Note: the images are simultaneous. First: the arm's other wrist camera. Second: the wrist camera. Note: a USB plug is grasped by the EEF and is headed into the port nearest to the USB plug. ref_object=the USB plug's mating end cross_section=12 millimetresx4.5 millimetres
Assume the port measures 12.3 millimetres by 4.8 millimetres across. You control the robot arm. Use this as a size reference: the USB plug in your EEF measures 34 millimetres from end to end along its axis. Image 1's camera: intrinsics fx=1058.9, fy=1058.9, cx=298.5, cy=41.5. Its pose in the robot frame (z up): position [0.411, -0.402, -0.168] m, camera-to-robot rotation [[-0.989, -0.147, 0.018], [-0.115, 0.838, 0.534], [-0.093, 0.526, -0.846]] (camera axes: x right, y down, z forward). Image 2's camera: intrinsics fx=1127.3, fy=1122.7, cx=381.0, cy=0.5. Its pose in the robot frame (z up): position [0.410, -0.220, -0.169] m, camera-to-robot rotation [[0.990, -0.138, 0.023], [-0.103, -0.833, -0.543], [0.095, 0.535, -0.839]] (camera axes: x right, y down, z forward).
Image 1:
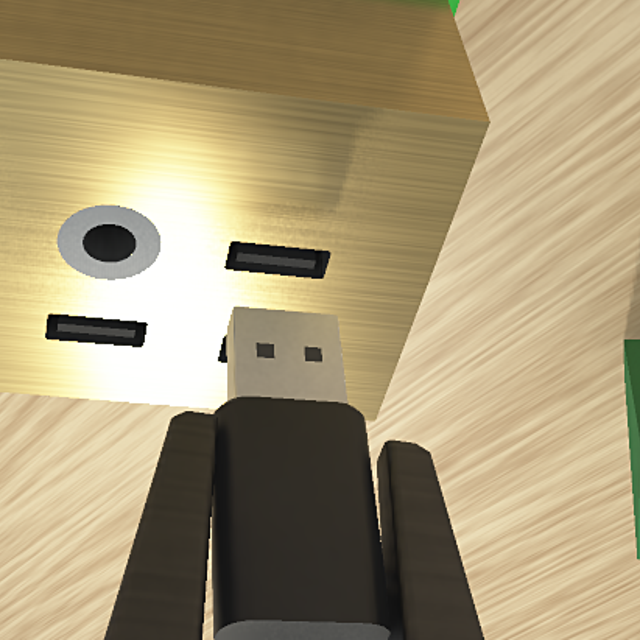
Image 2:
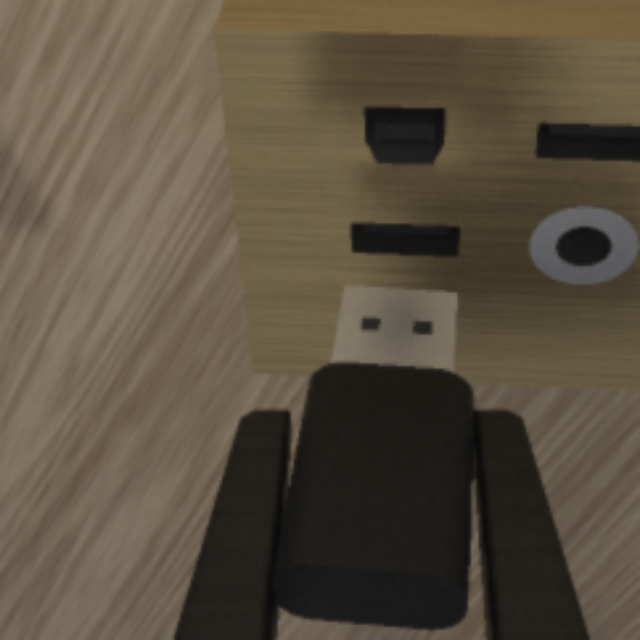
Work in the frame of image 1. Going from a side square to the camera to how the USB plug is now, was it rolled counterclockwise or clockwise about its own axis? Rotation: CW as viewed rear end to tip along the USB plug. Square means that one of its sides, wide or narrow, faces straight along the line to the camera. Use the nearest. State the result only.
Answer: Clockwise

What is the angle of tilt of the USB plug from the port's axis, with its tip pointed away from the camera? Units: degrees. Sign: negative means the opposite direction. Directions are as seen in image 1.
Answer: -5

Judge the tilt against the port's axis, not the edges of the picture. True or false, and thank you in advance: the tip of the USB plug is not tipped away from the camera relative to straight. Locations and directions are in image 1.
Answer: True
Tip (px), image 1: (282, 321)
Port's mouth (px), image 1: (277, 260)
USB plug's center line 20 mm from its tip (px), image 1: (293, 490)
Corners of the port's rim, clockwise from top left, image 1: (230, 240), (331, 251), (323, 279), (223, 269)
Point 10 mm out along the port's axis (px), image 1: (282, 325)
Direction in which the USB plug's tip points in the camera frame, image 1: [-0.07, -0.62, 0.78]
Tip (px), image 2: (400, 303)
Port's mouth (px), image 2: (405, 239)
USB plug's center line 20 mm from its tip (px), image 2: (384, 457)
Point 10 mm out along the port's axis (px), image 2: (400, 307)
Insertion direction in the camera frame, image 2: [0.07, -0.54, 0.84]
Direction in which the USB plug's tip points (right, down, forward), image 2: [0.09, -0.47, 0.88]
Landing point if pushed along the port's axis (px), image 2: (404, 239)
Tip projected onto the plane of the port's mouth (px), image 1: (278, 260)
